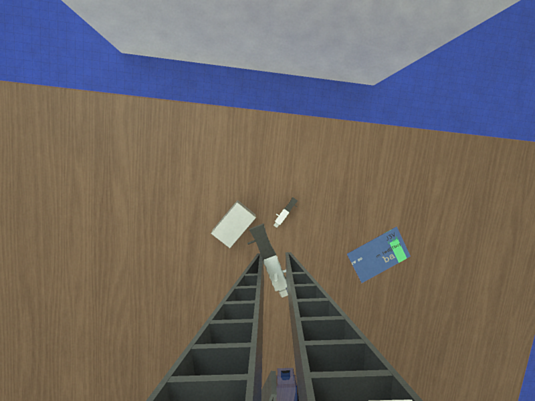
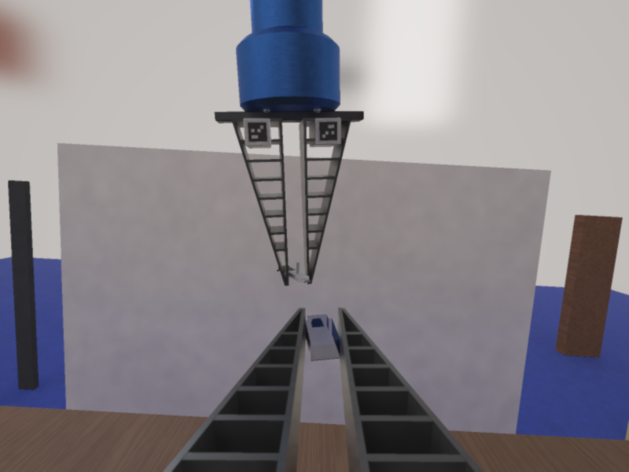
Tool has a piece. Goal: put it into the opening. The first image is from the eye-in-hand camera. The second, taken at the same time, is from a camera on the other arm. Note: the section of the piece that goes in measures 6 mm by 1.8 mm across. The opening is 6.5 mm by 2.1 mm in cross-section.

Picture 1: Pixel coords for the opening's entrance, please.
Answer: (285, 371)
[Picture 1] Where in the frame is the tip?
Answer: (285, 295)
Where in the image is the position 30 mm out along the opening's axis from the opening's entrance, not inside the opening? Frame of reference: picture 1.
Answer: (284, 334)
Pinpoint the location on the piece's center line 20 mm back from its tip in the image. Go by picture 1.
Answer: (273, 267)
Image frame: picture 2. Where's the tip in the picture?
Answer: (306, 281)
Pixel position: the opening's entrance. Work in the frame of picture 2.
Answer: (316, 320)
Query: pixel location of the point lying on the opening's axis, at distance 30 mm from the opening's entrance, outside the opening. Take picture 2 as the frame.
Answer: (310, 298)
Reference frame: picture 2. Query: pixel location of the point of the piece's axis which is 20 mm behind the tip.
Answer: (296, 274)
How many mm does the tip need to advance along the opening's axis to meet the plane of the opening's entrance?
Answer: 59.3 mm
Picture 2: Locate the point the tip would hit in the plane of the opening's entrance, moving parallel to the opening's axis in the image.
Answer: (318, 319)
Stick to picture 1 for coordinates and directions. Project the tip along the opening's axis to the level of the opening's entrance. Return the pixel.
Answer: (287, 371)
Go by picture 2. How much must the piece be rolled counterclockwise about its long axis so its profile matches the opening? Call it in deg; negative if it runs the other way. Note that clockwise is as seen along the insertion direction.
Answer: -1.1
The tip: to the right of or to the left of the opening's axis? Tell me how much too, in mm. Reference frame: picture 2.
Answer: right, 1.3 mm
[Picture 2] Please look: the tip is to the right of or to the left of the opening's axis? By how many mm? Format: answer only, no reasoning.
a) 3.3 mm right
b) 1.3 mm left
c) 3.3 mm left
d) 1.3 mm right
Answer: d
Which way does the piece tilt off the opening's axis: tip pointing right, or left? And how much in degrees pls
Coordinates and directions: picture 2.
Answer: right, 19.3 deg
